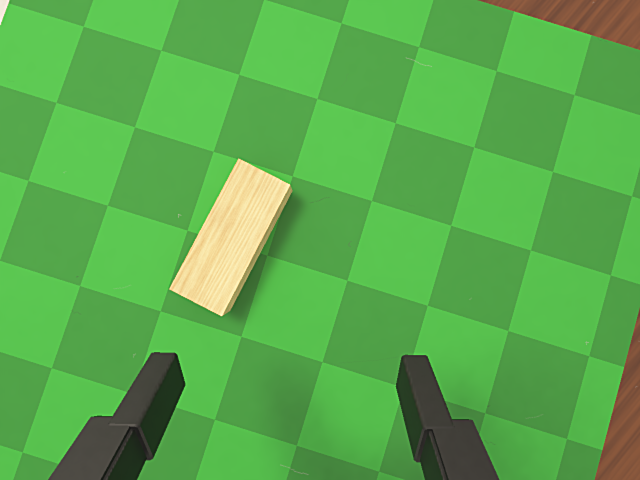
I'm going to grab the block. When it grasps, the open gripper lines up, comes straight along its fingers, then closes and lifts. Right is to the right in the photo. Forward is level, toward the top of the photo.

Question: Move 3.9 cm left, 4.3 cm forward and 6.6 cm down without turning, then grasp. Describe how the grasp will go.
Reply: It's held firmly, and lifts cleanly.

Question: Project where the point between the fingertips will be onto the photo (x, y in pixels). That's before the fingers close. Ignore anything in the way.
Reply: (236, 256)

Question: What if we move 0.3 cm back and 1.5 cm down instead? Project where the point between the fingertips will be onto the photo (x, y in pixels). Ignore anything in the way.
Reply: (293, 363)

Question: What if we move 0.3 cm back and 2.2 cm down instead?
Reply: (294, 358)

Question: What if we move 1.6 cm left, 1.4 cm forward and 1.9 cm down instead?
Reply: (258, 323)

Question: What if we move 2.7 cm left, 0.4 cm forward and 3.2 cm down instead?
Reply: (241, 338)

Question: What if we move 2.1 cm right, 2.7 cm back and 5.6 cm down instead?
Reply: (336, 382)

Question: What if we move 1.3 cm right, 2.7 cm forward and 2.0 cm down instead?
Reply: (322, 294)

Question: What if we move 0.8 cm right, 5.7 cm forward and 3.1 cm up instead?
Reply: (307, 215)

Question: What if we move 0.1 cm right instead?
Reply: (292, 370)
